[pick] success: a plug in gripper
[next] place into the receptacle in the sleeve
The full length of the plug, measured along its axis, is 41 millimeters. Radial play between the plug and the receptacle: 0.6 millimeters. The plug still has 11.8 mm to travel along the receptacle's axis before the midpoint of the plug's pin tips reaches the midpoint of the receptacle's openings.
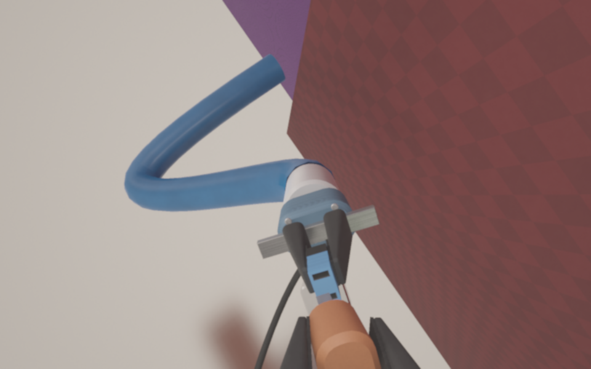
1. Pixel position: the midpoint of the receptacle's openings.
[324, 286]
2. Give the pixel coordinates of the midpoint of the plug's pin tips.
[326, 308]
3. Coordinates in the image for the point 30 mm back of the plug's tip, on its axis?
[343, 351]
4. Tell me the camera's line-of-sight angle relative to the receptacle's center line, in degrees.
33°
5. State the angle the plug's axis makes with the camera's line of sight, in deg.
30°
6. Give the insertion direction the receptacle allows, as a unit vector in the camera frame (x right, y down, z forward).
[0.02, -0.24, 0.97]
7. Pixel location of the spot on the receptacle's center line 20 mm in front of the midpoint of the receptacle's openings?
[328, 313]
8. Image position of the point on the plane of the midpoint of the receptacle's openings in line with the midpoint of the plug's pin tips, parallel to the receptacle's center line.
[324, 292]
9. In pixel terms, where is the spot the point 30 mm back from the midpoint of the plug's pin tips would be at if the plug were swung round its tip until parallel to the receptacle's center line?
[333, 362]
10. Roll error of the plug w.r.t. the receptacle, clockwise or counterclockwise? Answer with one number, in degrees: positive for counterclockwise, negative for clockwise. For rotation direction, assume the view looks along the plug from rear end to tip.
-3
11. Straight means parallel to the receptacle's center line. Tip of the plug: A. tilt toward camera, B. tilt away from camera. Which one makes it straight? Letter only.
A
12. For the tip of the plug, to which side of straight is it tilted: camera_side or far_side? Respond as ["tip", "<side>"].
["tip", "far_side"]
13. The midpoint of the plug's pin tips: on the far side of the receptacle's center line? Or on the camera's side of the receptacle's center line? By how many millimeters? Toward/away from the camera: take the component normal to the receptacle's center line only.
Far side, 3 mm
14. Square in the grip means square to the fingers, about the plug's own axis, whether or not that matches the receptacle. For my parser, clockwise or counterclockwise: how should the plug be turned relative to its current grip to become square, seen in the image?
clockwise
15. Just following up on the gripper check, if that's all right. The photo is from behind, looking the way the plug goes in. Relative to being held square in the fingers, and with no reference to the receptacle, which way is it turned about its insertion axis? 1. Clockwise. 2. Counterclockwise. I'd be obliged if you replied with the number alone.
2
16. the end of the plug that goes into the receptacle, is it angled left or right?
left
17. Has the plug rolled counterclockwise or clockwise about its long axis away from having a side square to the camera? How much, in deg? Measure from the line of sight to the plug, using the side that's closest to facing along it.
Clockwise, 5°
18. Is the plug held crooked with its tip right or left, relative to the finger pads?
Left
